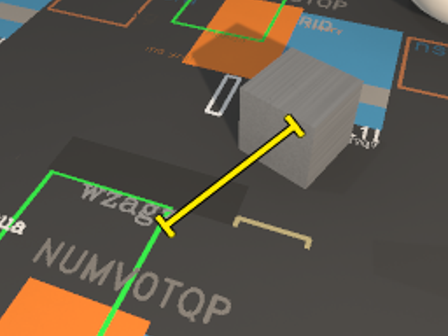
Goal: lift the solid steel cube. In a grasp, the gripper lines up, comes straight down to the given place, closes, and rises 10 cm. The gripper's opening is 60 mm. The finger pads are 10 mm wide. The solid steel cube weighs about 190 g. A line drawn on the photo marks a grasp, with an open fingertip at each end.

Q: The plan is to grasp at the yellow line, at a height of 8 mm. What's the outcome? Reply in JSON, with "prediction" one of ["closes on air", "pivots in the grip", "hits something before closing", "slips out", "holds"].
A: {"prediction": "hits something before closing"}
